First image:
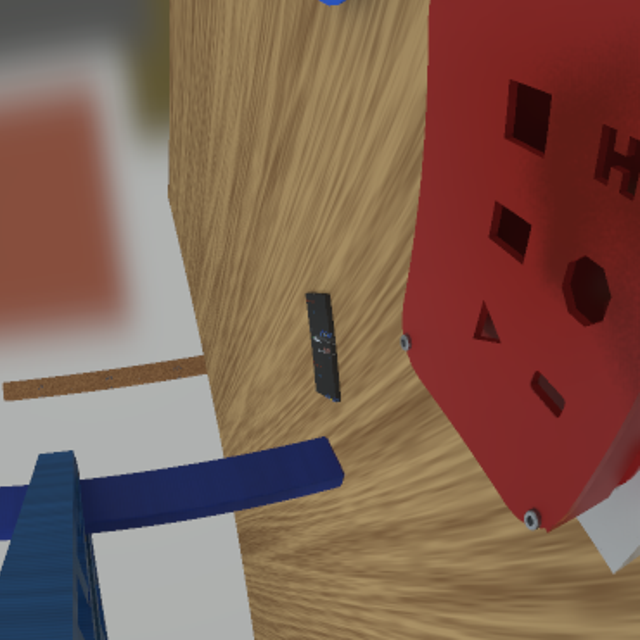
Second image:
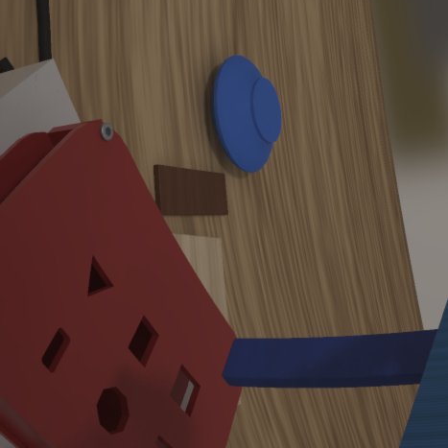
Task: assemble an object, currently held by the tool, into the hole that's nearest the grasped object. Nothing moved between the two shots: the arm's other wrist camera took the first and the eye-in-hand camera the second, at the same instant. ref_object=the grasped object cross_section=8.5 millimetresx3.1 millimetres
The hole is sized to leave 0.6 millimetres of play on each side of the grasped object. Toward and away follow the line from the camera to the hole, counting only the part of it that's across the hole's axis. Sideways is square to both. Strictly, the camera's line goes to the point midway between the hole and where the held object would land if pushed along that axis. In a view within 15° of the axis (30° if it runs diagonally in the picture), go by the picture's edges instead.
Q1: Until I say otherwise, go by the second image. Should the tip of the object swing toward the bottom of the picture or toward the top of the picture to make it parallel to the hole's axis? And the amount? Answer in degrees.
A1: 0 deg
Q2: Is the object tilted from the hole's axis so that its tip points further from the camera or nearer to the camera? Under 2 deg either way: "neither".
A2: neither
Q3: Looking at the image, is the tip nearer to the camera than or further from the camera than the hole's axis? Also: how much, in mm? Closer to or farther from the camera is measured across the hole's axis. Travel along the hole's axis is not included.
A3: Further, 1 mm
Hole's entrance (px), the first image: (546, 393)
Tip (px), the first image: (335, 460)
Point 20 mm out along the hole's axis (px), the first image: (464, 426)
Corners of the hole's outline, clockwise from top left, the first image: (535, 368), (566, 401), (557, 419), (528, 386)
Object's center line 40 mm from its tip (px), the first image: (72, 507)
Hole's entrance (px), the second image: (56, 349)
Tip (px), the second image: (230, 361)
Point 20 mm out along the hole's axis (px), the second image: (124, 359)
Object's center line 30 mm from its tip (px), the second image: (400, 358)
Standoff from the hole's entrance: 44 mm
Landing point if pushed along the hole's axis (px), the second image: (58, 346)
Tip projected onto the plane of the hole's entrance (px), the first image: (543, 390)
